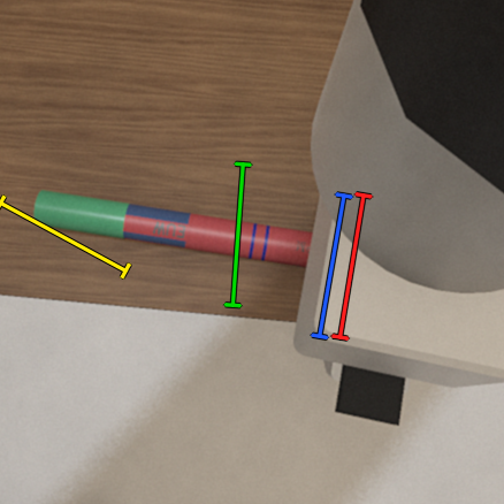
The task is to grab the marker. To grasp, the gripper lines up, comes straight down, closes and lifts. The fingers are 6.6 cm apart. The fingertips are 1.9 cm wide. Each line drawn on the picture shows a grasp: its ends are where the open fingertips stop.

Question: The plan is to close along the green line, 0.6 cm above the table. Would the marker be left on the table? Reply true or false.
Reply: false
